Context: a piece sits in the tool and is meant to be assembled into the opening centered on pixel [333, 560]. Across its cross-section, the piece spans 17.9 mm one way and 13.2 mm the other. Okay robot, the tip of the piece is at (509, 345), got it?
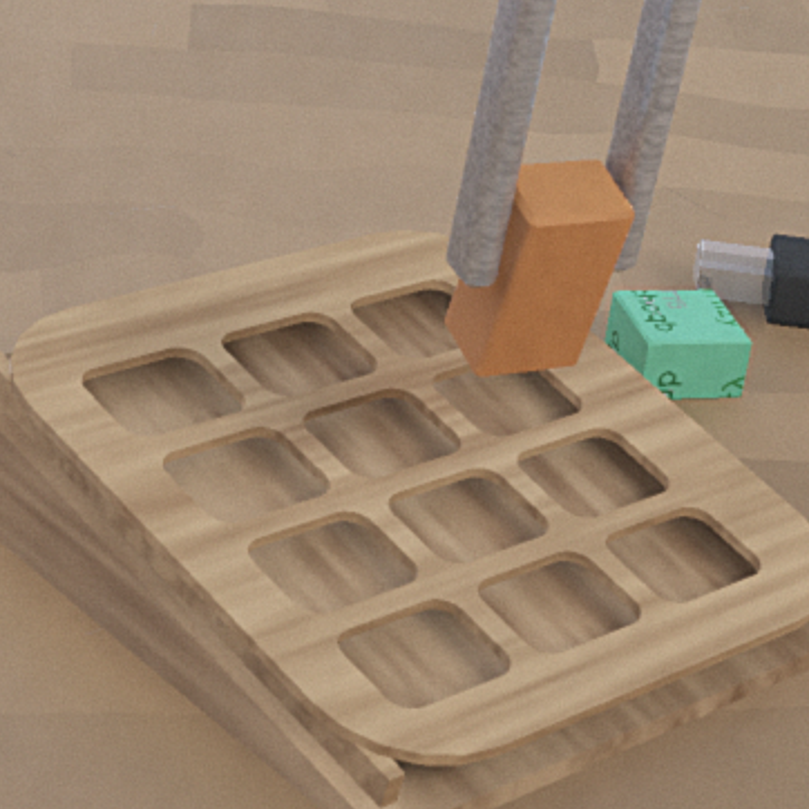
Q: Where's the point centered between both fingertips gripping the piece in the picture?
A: (540, 267)
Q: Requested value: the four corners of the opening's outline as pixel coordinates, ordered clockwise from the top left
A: (237, 544), (356, 505), (429, 576), (309, 619)
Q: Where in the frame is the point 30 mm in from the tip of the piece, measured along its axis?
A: (564, 196)
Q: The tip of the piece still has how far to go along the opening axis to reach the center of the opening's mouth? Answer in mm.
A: 39.2 mm
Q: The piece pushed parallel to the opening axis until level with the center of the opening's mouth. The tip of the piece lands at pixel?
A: (449, 542)
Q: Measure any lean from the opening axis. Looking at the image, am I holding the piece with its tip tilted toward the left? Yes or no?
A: Yes
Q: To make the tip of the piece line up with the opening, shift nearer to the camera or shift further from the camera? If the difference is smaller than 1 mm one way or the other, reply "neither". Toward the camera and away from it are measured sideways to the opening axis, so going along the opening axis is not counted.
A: Nearer
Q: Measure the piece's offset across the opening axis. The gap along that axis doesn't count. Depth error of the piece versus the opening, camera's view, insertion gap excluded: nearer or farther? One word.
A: farther
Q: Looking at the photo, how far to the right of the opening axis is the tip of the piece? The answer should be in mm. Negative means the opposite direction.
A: 16.6
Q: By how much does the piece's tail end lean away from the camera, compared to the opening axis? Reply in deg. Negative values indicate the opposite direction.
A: -6
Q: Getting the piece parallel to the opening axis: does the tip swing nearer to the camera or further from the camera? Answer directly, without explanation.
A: Nearer
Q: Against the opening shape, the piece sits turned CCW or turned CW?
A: CW
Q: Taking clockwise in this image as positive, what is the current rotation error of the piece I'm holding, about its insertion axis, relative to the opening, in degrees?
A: +14°
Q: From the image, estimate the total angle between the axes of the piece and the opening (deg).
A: 7 deg
